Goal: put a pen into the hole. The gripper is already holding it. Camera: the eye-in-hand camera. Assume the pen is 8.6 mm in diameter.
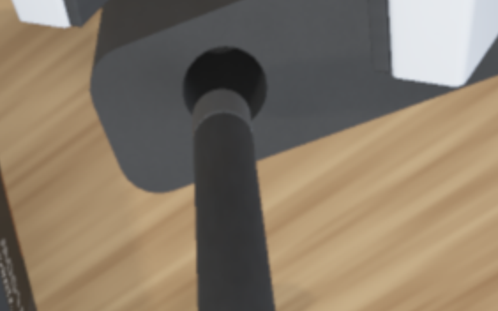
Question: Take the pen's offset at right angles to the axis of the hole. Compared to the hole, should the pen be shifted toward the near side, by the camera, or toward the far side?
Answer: Toward the near side, 1.0 mm.
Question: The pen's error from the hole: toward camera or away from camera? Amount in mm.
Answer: Away from camera, 1.0 mm.
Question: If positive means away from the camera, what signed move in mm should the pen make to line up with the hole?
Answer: -1.0 mm
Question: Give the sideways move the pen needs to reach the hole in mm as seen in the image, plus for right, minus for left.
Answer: +0.9 mm
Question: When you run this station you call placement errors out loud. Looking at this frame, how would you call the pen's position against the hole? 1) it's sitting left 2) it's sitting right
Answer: 1
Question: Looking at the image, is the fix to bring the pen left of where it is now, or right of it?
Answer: The fix is to bring it right.
